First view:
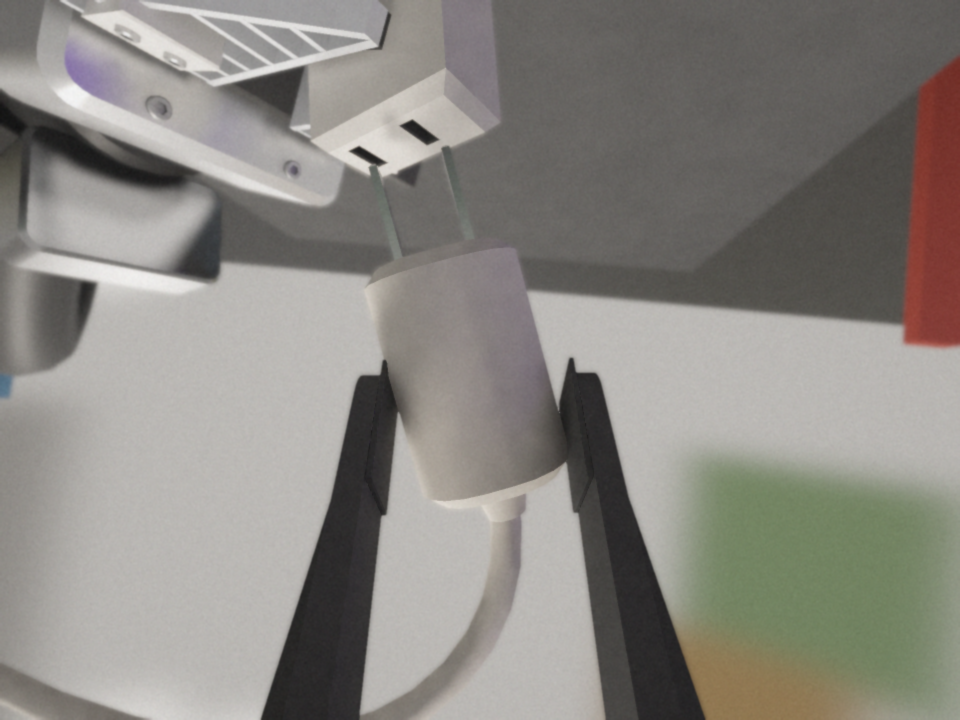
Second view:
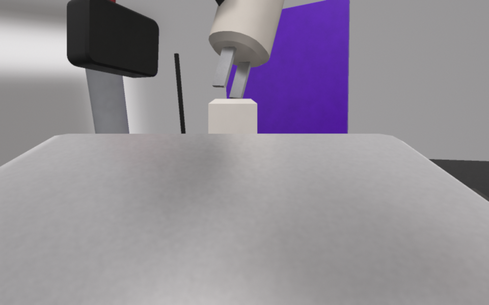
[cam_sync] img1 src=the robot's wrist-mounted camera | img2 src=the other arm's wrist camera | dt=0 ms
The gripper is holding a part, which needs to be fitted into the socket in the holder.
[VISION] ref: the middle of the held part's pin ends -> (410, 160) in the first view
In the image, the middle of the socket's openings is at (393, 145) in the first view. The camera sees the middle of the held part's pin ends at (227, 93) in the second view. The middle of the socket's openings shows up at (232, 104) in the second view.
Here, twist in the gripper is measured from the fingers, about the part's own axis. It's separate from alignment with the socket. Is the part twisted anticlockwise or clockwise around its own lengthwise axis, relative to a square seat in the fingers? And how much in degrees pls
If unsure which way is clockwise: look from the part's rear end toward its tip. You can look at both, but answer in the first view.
2° clockwise
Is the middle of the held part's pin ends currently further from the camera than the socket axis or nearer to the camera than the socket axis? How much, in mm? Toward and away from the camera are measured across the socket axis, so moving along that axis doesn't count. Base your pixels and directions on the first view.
5.2 mm nearer
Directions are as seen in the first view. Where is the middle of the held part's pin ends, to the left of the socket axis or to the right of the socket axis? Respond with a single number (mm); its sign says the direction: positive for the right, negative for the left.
2.9
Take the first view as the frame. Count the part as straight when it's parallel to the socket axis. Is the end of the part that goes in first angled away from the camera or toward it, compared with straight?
toward
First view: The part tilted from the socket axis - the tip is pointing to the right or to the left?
left
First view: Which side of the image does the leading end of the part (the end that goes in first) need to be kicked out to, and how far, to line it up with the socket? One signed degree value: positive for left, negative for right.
-12°
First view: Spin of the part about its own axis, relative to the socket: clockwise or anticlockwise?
clockwise
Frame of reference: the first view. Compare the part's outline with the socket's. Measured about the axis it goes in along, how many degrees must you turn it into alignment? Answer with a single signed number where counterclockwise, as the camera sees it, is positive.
+32 degrees
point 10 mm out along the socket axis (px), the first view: (396, 196)
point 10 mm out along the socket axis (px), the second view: (232, 80)
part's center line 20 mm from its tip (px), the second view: (239, 49)
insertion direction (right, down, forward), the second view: [0.00, 1.00, -0.03]
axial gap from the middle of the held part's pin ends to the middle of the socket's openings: 6.0 mm
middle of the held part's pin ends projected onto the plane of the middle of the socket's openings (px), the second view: (227, 107)
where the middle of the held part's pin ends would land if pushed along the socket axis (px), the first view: (408, 129)
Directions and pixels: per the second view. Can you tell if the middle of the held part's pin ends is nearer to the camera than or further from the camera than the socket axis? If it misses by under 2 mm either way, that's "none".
further
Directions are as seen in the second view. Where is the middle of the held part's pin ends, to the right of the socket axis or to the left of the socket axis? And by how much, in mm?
1.9 mm left
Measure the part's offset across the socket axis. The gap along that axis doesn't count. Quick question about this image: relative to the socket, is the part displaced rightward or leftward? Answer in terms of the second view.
It's displaced leftward.
